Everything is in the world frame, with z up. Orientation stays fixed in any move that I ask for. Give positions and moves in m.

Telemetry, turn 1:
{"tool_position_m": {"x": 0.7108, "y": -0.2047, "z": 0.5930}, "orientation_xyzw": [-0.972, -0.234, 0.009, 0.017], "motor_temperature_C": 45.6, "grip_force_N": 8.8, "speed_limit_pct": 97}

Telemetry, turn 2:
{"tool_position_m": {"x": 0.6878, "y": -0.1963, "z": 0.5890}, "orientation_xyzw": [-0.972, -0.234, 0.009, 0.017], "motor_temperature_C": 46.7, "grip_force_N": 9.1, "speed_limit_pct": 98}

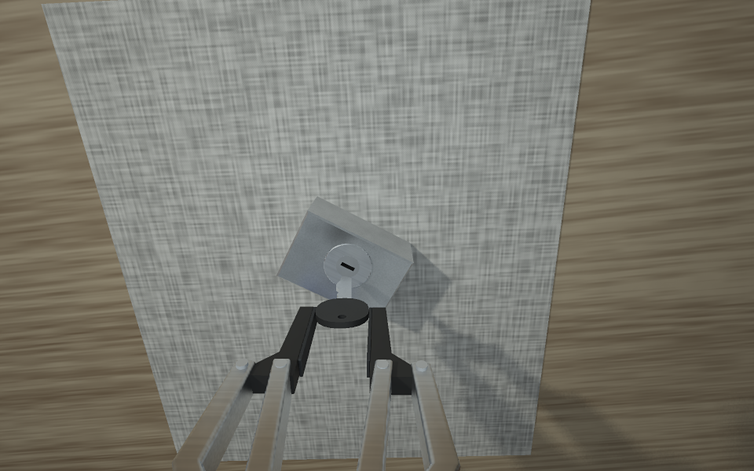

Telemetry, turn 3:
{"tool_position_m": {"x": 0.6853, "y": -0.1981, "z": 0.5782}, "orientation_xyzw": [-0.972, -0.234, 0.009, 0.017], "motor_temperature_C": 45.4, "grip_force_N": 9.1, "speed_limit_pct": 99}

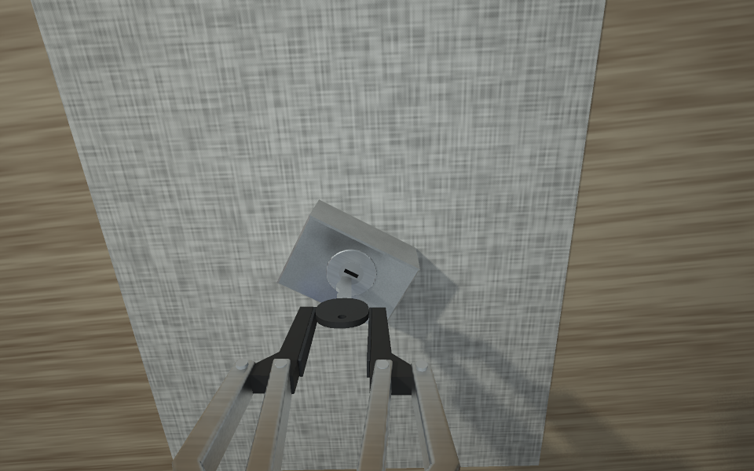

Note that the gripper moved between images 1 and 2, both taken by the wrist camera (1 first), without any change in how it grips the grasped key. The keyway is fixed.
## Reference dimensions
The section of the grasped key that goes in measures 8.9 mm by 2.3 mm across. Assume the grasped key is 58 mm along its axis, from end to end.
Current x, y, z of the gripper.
{"x": 0.6853, "y": -0.1981, "z": 0.5782}
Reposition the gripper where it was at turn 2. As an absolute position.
{"x": 0.6878, "y": -0.1963, "z": 0.5890}
